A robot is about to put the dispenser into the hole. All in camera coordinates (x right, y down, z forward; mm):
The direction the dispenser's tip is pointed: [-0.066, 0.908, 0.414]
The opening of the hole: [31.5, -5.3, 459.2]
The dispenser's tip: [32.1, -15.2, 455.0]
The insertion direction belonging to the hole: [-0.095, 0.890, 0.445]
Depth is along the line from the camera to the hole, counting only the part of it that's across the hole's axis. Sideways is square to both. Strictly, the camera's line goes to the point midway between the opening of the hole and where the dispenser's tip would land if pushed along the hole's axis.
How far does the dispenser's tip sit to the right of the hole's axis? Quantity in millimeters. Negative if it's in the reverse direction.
-0.6
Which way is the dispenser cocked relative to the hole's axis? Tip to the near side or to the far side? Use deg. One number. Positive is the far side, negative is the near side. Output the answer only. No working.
-2
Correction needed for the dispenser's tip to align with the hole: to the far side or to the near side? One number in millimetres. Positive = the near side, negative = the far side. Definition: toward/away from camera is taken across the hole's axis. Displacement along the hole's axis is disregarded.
0.6
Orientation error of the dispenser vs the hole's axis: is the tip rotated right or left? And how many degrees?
right, 2°
